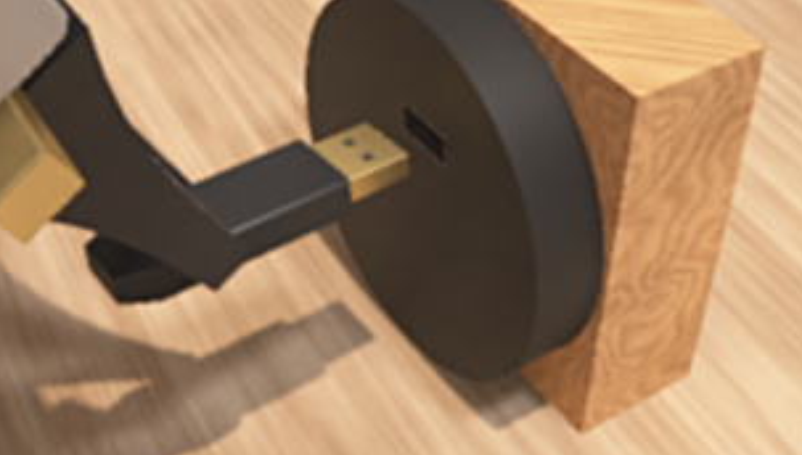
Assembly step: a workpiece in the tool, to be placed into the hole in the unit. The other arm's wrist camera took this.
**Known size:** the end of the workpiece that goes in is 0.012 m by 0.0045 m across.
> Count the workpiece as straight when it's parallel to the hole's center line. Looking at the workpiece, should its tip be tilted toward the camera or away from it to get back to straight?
toward
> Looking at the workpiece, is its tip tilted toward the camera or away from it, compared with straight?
away
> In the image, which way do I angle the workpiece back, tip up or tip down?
Tip down
